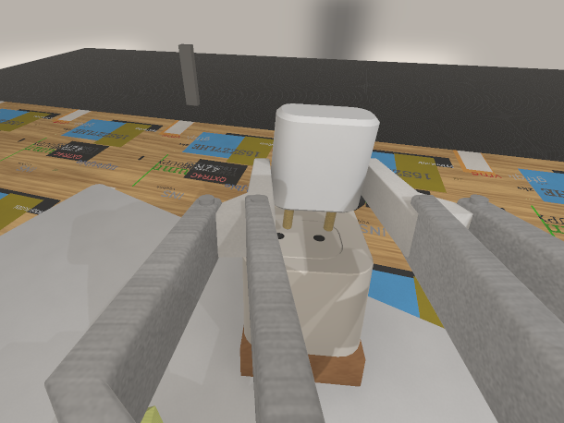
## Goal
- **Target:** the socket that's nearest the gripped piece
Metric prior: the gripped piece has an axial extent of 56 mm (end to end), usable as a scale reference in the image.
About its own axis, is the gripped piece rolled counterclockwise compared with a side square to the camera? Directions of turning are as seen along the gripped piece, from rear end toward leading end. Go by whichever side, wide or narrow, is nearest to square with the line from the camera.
Yes
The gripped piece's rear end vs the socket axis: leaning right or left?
Right
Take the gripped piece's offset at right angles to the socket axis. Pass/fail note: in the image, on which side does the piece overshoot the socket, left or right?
Right
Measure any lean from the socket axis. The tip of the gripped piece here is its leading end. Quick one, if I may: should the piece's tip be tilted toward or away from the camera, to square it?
Toward
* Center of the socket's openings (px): (298, 237)
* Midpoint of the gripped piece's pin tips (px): (307, 228)
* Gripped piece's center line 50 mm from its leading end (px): (325, 125)
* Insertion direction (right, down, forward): [0.00, 0.93, 0.37]
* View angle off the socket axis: 56°
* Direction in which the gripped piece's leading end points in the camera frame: [-0.06, 0.88, 0.47]
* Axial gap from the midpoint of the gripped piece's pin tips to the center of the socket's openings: 6.2 mm
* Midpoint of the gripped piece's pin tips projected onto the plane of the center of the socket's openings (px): (306, 239)
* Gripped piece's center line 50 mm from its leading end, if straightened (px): (315, 121)
